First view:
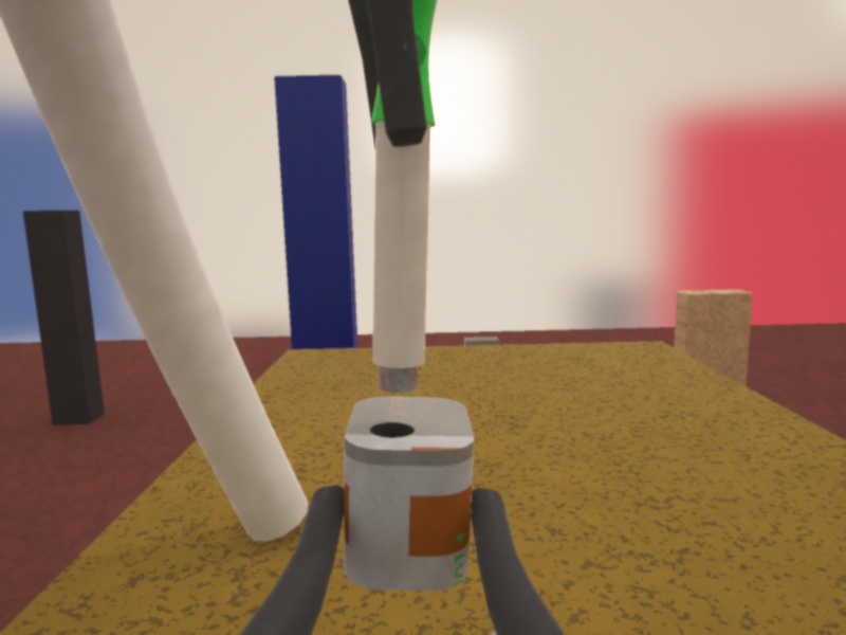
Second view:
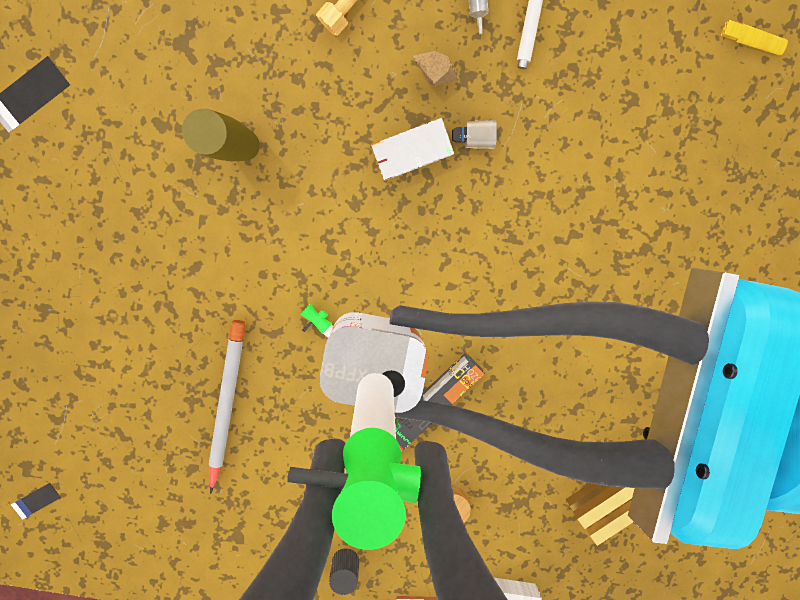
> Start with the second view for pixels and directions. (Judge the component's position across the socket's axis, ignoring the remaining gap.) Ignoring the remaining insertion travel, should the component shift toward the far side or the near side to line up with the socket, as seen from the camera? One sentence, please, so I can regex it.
It should shift toward the far side.

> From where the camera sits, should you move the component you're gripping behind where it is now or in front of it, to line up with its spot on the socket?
Behind

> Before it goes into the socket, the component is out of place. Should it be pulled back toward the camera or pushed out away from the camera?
Pushed out

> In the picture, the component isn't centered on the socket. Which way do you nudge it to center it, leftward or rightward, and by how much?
Rightward, 4.4 mm

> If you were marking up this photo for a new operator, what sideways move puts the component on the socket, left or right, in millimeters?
Right, 4.4 mm

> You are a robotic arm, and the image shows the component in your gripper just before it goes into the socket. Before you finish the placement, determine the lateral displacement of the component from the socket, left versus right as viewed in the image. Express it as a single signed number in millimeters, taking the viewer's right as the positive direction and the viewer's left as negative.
-4.4 mm
